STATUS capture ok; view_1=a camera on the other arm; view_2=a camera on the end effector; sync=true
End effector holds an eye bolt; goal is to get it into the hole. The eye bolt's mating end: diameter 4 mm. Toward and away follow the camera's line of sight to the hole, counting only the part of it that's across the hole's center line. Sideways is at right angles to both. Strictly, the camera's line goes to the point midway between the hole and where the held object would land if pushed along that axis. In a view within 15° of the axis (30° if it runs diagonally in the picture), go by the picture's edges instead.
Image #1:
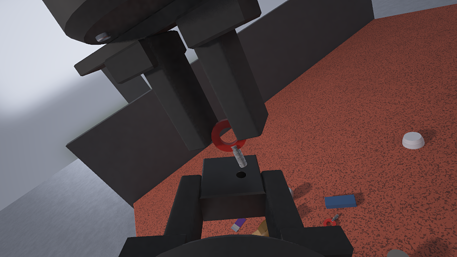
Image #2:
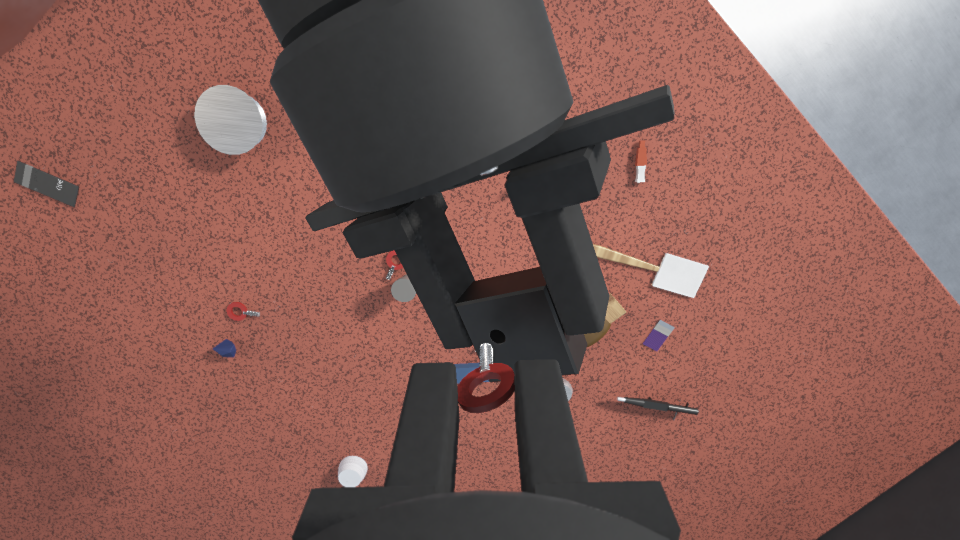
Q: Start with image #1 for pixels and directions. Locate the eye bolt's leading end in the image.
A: (243, 165)

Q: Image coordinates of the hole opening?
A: (241, 174)

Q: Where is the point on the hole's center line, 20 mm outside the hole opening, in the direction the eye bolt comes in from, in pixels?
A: (239, 142)

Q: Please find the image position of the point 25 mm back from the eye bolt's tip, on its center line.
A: (223, 124)

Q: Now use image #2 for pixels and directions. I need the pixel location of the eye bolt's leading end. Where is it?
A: (486, 348)

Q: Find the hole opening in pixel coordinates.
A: (497, 337)

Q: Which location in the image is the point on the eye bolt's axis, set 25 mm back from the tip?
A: (486, 403)

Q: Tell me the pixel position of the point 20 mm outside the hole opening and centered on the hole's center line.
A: (473, 375)

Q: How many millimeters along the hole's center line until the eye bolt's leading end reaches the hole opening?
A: 6.4 mm

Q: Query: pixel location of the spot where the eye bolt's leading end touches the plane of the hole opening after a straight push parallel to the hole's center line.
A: (493, 336)

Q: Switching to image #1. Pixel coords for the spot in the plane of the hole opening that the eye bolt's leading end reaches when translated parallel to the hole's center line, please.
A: (244, 174)

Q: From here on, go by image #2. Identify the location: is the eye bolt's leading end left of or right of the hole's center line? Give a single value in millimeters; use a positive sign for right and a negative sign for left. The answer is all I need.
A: -1.2

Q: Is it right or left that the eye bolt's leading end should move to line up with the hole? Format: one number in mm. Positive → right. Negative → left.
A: +1.2

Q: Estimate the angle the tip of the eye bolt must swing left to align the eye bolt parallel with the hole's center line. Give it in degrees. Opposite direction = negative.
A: -18

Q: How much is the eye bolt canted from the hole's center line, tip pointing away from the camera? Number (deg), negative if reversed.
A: +12

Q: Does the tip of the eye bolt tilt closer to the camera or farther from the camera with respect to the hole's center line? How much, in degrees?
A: farther, 12 degrees

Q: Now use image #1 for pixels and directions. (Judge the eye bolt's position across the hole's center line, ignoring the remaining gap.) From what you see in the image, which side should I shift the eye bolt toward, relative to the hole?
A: The left
